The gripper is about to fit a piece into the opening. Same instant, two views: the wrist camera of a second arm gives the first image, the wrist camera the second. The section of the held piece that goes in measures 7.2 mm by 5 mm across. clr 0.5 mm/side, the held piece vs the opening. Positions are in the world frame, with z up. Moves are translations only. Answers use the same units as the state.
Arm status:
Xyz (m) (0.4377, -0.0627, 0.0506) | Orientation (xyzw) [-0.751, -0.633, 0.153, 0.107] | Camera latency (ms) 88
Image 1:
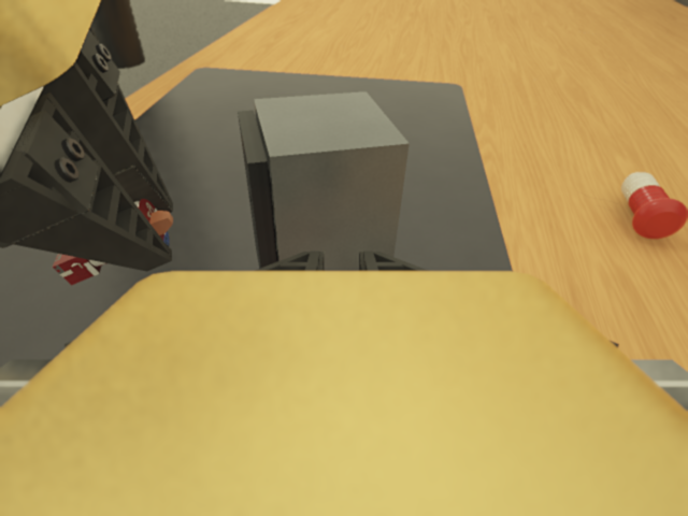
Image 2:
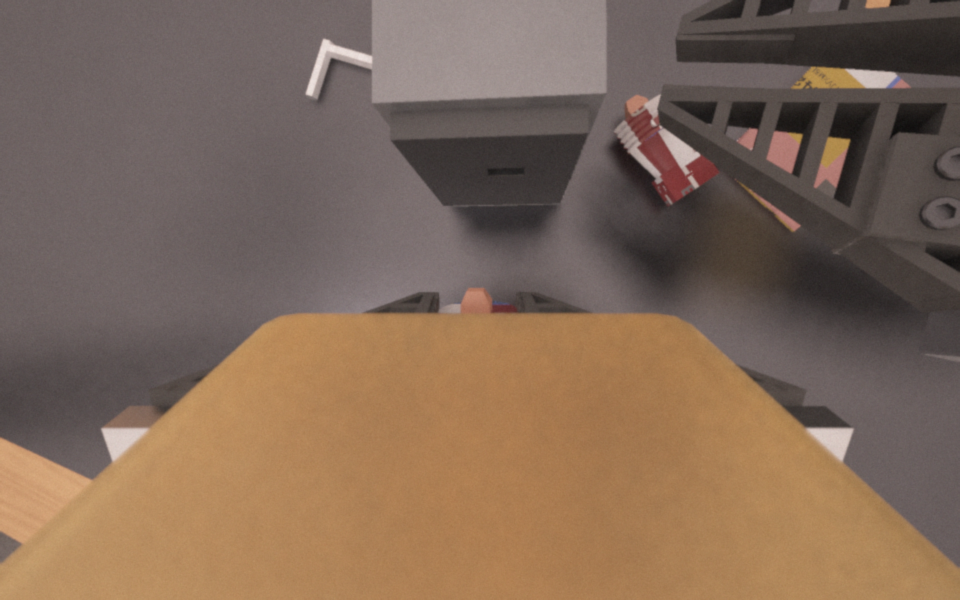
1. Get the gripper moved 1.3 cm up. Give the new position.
(0.4377, -0.0627, 0.0636)
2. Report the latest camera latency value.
88 ms
